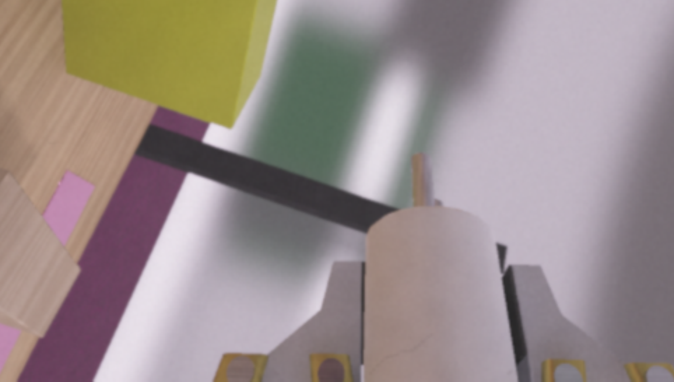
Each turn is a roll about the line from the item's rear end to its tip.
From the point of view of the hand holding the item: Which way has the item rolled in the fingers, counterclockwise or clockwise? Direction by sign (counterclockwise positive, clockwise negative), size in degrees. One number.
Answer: 14
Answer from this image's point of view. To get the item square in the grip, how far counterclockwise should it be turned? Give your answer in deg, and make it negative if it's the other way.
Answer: -14
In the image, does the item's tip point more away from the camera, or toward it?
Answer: Away
